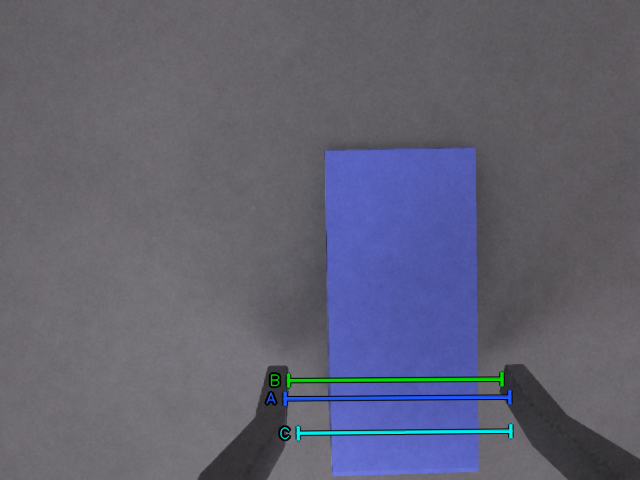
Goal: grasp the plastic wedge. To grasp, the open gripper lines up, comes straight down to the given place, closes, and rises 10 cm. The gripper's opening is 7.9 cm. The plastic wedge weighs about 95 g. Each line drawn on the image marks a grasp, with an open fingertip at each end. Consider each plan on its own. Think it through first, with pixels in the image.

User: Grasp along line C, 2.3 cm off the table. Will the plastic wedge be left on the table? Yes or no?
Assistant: Open fingertips: (298, 433) and (510, 431)
Way in: clear.
The fingers overlap it by 1.5 cm from their tips.
Width at the pads: 4.9 cm
Once gripped, the pads press on it head-on.
Weight: about 95 g
Center of mass: (396, 338), 3.5 cm horizontally from the middle of where it's gripped
The pads can hold that.
Answer: No

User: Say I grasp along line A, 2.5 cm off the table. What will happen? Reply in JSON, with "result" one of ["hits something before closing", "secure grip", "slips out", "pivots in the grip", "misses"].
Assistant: Open fingertips: (285, 398) and (509, 397)
Way in: clear.
The fingers overlap it by 1.0 cm from their tips.
Width at the pads: 4.9 cm
Once gripped, the pads press on it head-on.
Weight: about 95 g
Center of mass: (396, 338), 1.7 cm horizontally from the middle of where it's gripped
The pads can hold that.
Answer: {"result": "secure grip"}
